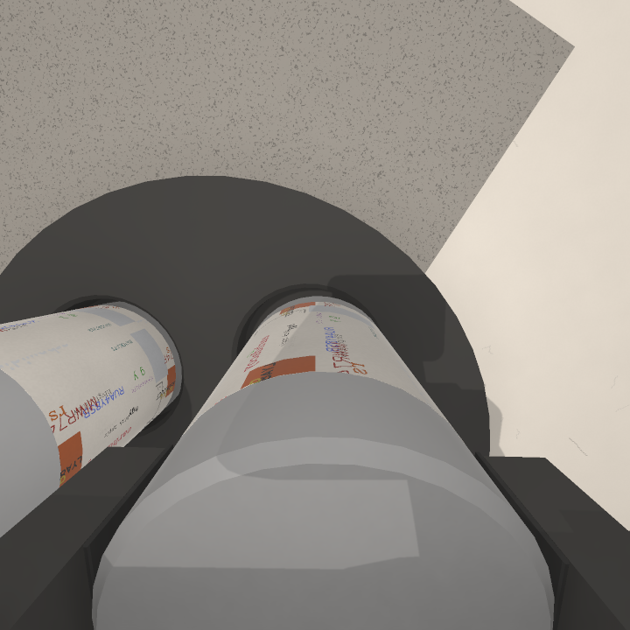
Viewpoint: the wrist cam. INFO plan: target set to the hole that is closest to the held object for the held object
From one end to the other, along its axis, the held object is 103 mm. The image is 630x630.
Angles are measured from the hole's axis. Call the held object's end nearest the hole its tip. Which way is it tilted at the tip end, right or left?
left
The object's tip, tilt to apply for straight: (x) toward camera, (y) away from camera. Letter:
y
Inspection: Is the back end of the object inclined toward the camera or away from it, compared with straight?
The back end is inclined 3° away from the camera.
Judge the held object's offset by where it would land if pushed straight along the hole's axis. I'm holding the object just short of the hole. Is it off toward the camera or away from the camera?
It's off toward the camera.
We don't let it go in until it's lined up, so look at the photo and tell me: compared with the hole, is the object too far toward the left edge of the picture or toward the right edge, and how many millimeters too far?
Toward the right edge, 4 mm
